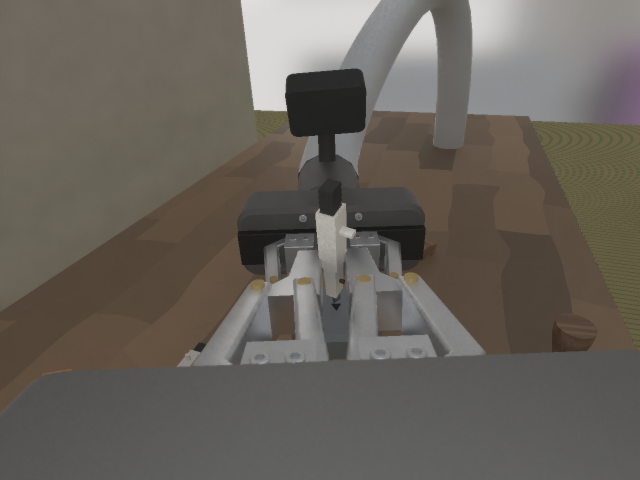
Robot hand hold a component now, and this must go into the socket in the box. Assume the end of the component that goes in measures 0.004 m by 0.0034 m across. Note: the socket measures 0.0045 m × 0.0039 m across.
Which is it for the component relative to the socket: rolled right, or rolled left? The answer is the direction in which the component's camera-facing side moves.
Left
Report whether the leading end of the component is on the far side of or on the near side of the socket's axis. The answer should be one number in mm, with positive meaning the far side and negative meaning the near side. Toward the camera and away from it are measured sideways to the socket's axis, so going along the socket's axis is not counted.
+2
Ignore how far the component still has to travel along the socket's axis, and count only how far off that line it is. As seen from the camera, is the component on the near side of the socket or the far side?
far
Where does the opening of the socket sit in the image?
(336, 306)
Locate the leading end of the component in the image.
(335, 299)
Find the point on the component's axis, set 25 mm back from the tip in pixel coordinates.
(333, 260)
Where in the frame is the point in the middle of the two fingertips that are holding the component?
(333, 265)
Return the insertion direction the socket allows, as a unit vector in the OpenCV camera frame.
[0.03, 0.73, 0.68]
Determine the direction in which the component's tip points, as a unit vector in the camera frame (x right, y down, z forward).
[0.06, 0.73, 0.68]
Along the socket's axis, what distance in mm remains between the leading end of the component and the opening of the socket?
2 mm
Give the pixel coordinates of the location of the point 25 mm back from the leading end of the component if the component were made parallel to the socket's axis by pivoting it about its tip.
(334, 260)
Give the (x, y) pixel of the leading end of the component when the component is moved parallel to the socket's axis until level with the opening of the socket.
(335, 302)
